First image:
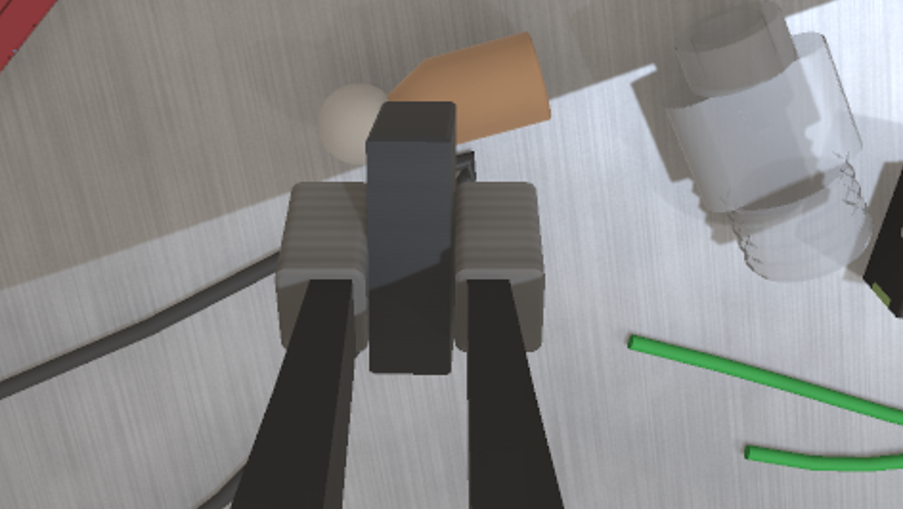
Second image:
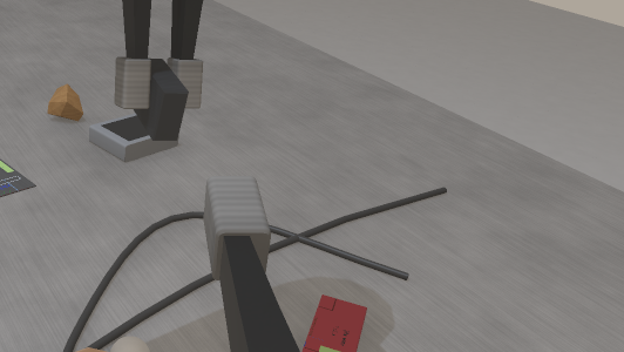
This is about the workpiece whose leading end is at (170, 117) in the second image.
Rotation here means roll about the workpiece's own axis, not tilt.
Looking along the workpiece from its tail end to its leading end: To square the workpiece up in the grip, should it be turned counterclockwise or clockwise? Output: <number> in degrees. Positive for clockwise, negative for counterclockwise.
+2.1
